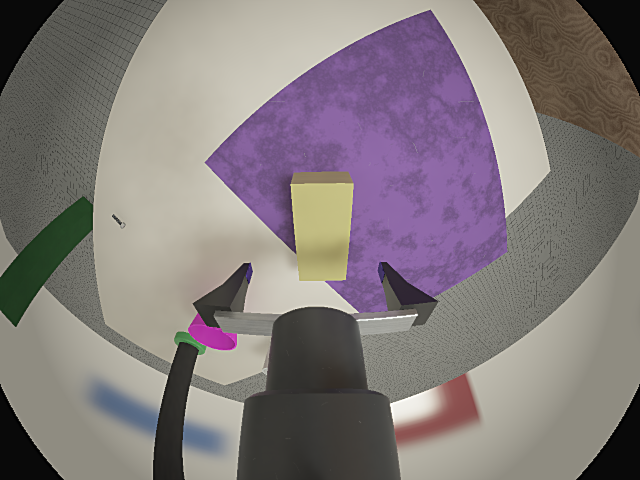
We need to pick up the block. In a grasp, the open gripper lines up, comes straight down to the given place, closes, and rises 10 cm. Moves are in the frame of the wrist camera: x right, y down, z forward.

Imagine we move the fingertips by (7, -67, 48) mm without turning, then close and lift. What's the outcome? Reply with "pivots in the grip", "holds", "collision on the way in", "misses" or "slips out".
holds
